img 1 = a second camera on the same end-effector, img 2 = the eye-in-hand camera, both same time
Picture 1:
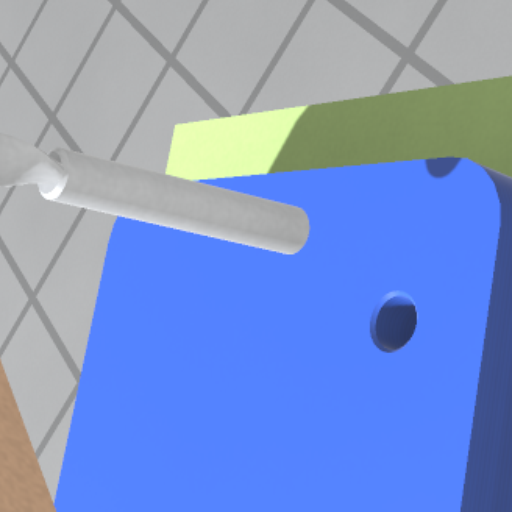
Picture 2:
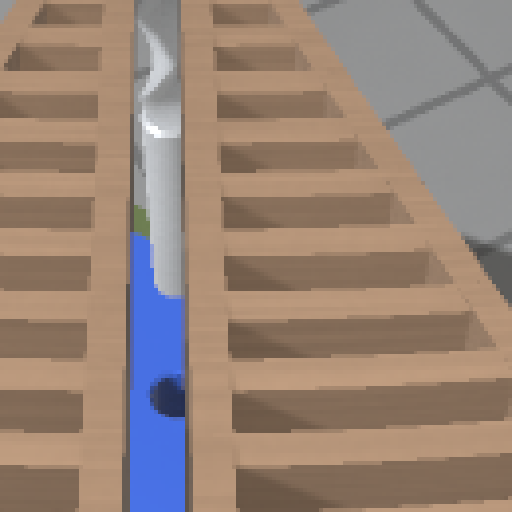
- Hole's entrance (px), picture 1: (393, 321)
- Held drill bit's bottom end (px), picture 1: (295, 231)
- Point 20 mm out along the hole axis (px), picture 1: (247, 271)
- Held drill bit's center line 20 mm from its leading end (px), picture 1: (144, 195)
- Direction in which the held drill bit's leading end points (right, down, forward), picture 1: [0.85, 0.23, 0.48]
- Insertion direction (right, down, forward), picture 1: [0.84, 0.32, 0.43]
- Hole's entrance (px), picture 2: (179, 394)
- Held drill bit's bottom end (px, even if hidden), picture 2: (177, 280)
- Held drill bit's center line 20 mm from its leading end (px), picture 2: (171, 180)
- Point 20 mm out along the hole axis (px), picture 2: (178, 292)
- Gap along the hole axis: 11.7 mm
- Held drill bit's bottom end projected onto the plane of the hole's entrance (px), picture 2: (177, 339)
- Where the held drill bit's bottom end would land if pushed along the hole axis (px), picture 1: (376, 261)

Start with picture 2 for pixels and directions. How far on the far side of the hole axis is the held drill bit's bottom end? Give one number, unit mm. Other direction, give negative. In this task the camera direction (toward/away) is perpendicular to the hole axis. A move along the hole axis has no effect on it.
7.6

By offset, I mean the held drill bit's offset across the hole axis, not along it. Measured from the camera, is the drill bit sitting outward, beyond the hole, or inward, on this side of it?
Outward

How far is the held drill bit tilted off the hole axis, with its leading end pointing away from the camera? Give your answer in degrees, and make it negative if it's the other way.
6

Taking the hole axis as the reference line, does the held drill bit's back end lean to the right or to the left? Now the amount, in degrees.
Left, 1°

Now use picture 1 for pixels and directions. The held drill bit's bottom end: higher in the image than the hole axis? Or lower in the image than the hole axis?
Higher

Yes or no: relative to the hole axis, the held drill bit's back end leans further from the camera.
No

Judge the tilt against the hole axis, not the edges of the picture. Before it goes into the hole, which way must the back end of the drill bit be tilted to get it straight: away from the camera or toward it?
The back end must be tilted 3° away from the camera.

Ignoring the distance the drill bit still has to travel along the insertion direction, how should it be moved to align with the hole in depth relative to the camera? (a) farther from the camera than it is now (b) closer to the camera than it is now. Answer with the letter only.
b
